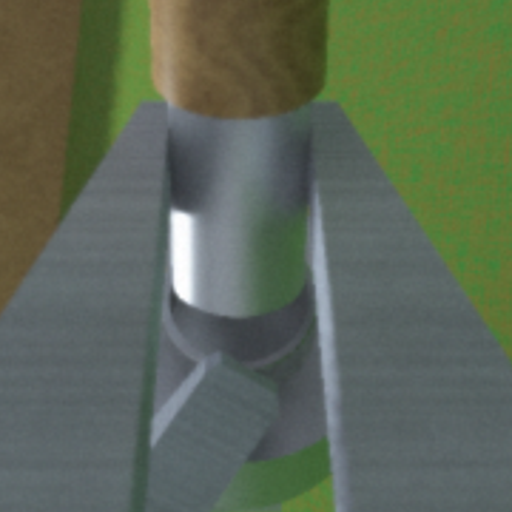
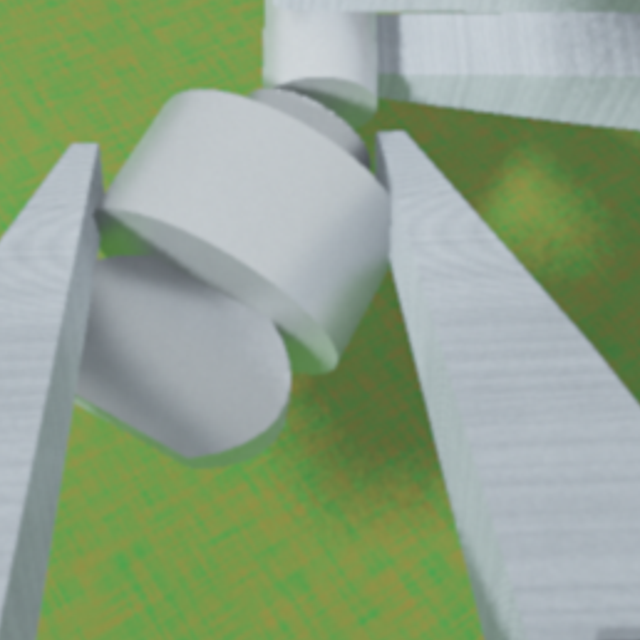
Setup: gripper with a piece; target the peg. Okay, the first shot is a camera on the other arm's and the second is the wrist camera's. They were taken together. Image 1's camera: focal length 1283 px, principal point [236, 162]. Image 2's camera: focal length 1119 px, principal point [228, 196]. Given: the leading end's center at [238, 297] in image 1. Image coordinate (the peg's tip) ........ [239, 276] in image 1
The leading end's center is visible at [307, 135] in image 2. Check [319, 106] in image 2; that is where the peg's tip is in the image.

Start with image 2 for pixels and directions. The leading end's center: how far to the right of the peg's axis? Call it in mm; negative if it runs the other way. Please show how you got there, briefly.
Leading end at [307, 135], peg at [319, 106]
Gap along the axis ≈ 5.5 mm
Pushed straight on, it lands at [307, 106]
Its miss has a component of 12.3 px to the left
Scale that way ≈ 5.98 px/mm
Offset = 12.3 / 5.98 = 2.1 mm
Answer: -2.1
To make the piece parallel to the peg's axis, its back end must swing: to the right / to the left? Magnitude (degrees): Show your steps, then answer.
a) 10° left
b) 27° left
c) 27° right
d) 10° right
Leading end at [307, 135]
50 mm back along its center line: [150, 393]
If it were straight, that would be at [303, 434]
The difference has a component of 154.6 px to the left
At about 6.75 px/mm, that's 154.6 / 6.75 = 22.9 mm
Its back end leans asin(22.9 / 50) = 27° that way, so its leading end points to the right
Answer: c
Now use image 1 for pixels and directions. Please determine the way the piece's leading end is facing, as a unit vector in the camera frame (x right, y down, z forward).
[-0.01, -0.53, -0.85]
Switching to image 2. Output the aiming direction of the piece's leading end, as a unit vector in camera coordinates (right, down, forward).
[0.49, -0.79, 0.36]
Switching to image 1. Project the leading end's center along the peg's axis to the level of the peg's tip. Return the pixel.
[238, 267]
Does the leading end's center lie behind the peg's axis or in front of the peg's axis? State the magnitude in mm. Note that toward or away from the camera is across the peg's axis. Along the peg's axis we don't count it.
Behind, 2.1 mm
